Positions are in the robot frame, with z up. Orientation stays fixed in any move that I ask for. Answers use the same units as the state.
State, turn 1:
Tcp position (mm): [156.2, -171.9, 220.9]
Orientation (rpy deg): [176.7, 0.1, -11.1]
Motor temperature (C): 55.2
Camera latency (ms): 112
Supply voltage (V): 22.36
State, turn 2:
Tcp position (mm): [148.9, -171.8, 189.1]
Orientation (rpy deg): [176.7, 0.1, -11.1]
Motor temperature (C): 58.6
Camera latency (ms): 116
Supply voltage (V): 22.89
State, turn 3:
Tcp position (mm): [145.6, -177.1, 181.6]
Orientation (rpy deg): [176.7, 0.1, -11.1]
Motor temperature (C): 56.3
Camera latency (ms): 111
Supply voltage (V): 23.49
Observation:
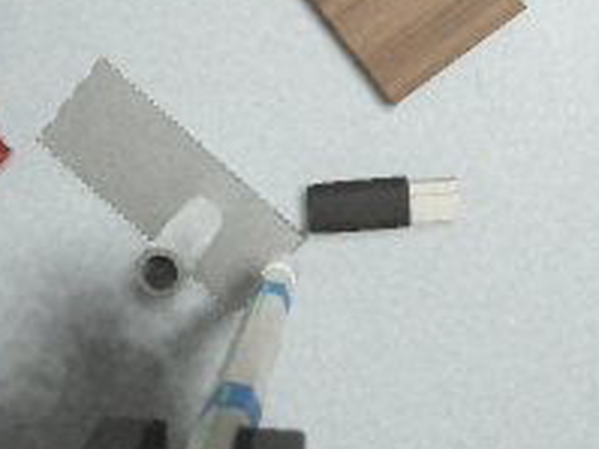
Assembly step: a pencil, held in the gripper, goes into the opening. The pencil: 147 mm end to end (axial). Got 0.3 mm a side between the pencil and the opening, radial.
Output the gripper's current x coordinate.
145.6 mm

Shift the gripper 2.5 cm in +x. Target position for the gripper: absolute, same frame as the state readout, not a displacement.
[170.6, -177.1, 181.6]

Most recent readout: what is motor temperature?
56.3 C
